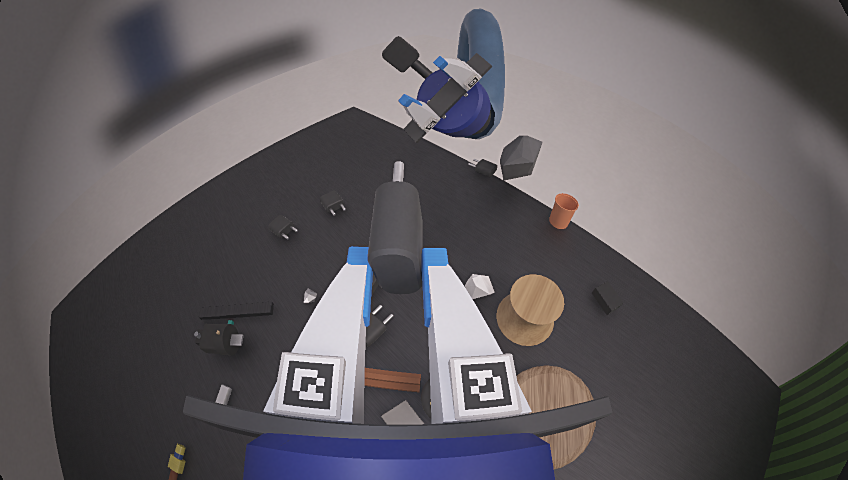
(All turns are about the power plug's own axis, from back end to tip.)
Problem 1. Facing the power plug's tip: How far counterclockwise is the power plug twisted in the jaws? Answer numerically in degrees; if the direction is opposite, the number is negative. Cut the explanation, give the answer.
-9.4
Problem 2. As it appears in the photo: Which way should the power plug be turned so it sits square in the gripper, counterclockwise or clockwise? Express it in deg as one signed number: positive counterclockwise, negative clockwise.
-9.4
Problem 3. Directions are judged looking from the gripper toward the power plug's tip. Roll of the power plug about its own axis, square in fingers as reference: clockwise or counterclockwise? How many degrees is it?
Counterclockwise, 9.4°
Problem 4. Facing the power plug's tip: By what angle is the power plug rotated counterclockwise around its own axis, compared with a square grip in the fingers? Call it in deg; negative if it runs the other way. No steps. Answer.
-9.4
